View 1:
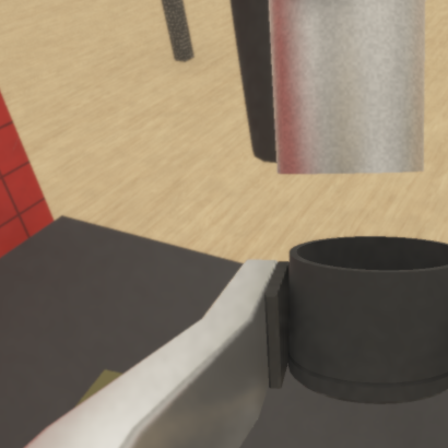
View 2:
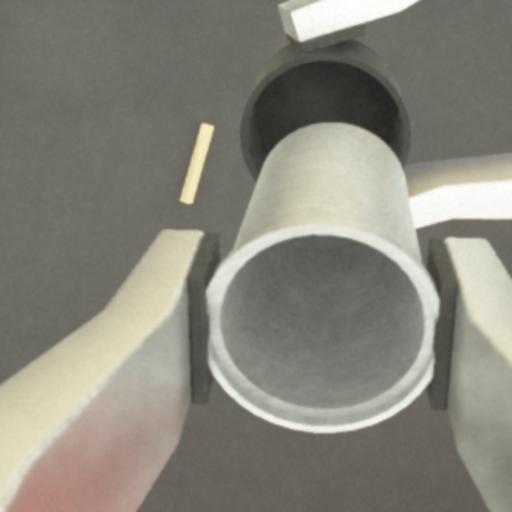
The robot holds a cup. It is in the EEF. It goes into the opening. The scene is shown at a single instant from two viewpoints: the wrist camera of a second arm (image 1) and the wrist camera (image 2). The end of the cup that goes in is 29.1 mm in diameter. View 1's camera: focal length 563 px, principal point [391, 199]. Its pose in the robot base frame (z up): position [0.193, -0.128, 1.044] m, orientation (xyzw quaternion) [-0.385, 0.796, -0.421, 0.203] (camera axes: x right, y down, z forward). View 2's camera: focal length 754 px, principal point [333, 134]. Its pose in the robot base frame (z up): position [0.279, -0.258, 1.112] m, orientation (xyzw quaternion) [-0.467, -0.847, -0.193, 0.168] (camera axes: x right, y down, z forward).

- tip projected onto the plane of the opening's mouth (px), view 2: [332, 164]
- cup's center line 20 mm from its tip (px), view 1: [349, 71]
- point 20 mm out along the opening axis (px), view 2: [324, 170]
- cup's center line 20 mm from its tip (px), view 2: [328, 241]
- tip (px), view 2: [332, 192]
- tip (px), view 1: [351, 172]
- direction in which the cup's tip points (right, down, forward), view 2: [0.03, -0.35, 0.94]
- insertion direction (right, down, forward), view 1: [-0.03, 0.99, 0.10]
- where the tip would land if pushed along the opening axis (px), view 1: [349, 250]
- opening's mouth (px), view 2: [325, 137]
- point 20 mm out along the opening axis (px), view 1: [382, 152]
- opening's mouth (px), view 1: [380, 251]
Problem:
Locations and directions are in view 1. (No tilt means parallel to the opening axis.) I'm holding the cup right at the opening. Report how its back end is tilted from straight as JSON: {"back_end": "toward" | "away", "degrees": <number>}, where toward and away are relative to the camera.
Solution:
{"back_end": "away", "degrees": 2.4}
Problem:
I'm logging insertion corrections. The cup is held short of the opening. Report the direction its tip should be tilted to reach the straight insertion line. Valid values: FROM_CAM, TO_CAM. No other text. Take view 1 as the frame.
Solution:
FROM_CAM
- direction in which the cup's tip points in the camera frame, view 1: [0.02, 1.00, 0.06]
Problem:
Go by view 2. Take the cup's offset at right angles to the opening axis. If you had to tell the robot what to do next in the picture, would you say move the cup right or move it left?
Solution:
I'd say move it left.
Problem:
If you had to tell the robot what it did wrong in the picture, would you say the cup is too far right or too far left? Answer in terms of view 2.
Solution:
I'd say it's too far right.
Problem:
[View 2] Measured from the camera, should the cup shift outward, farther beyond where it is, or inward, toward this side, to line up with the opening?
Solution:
Inward
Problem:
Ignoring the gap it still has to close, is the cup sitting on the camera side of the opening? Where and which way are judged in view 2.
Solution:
No
